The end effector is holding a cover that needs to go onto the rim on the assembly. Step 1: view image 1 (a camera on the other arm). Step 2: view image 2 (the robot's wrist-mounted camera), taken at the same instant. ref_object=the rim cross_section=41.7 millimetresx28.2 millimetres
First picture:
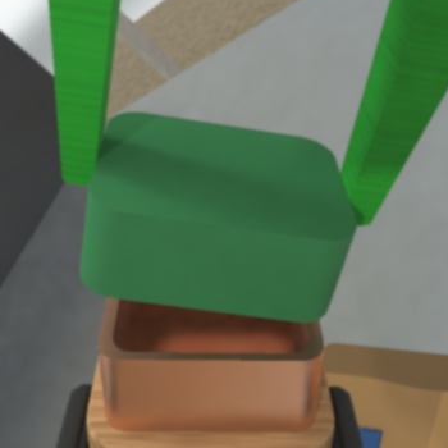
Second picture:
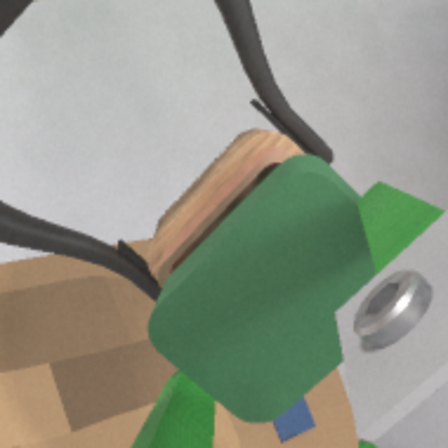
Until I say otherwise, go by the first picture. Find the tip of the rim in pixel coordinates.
(211, 300)
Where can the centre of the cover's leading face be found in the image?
(206, 247)
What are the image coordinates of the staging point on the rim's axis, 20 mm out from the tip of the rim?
(211, 219)
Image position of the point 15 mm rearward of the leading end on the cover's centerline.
(220, 185)
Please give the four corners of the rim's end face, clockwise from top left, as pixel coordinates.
(116, 251), (306, 253), (327, 361), (94, 359)
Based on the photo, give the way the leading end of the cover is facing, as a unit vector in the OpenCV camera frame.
[-0.17, 0.89, 0.43]
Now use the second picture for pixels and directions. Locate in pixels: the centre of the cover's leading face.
(281, 272)
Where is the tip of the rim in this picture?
(259, 253)
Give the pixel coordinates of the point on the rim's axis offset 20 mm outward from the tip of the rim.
(268, 273)
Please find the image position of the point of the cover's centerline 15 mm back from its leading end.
(280, 299)
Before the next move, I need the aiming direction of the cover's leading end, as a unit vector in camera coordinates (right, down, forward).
[0.00, -0.35, 0.94]
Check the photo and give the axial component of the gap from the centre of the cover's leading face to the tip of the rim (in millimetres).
9.9 mm
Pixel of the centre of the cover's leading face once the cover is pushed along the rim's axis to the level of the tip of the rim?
(275, 263)
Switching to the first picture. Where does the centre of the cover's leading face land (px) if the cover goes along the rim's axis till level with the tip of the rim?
(206, 285)
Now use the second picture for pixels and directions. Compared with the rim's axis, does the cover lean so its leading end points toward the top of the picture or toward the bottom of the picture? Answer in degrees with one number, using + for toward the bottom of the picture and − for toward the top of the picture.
-6.6
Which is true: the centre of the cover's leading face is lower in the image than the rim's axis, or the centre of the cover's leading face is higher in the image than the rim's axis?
lower
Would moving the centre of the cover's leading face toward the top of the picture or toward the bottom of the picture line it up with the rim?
up
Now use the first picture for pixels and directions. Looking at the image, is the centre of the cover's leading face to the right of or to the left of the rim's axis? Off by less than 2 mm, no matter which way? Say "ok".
ok
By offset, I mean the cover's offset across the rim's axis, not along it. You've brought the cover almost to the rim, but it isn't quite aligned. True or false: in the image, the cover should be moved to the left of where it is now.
False
